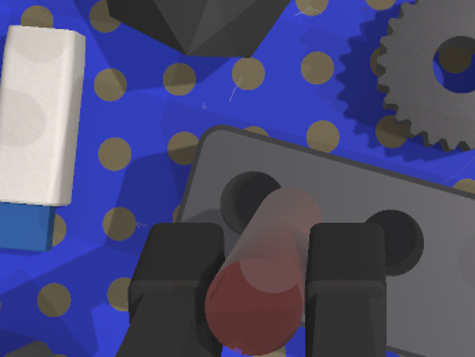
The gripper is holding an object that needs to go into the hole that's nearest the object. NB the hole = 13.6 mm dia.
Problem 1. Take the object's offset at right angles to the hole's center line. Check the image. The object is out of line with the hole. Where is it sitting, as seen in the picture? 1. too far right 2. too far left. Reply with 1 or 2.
1
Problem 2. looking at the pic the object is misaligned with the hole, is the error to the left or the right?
to the right
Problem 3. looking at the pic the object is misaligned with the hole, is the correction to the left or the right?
to the left
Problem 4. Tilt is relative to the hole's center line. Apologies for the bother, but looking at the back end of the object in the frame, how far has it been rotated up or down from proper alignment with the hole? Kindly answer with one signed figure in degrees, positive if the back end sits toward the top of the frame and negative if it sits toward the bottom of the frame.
-6°
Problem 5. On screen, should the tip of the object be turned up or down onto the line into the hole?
down
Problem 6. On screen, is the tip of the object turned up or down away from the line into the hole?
up
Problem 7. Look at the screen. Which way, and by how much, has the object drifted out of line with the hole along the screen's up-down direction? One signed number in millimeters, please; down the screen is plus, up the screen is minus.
+2.1 mm
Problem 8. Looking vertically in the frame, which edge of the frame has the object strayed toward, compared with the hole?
The bottom edge
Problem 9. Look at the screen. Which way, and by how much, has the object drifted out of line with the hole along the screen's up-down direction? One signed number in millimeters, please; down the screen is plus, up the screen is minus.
+2.1 mm
